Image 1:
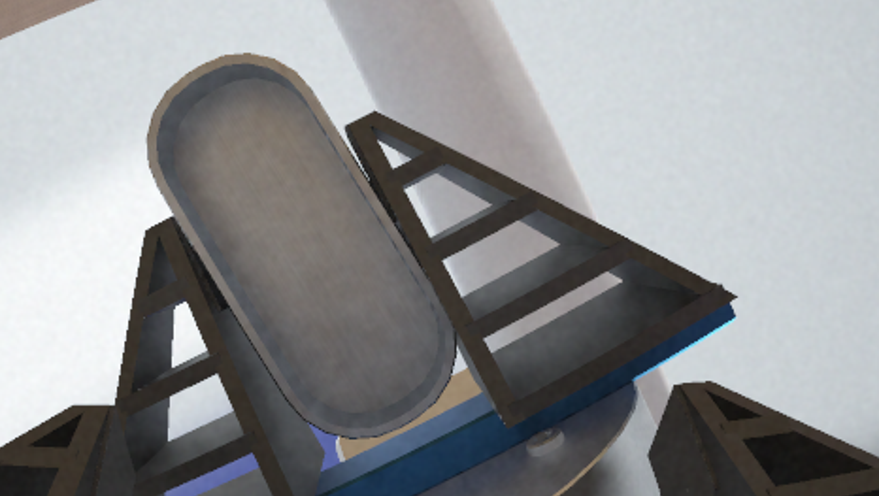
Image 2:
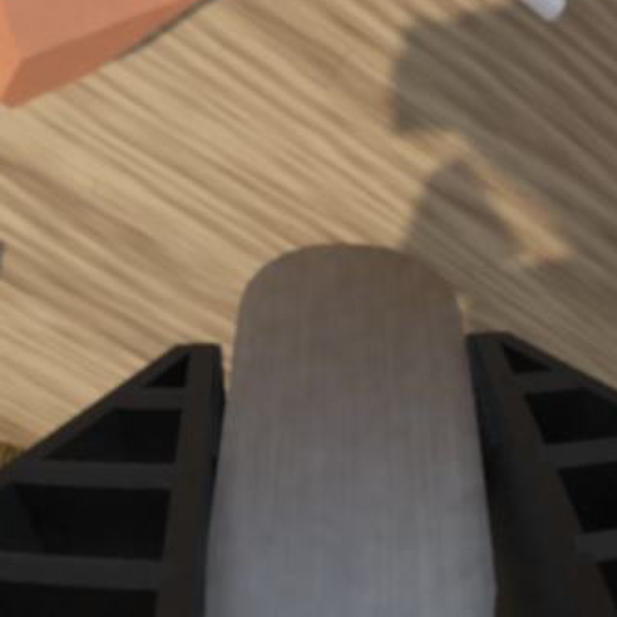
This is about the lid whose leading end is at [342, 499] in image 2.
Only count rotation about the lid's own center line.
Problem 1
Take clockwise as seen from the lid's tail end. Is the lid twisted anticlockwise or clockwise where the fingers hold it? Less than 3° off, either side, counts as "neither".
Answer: clockwise

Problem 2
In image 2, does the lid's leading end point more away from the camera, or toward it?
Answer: away
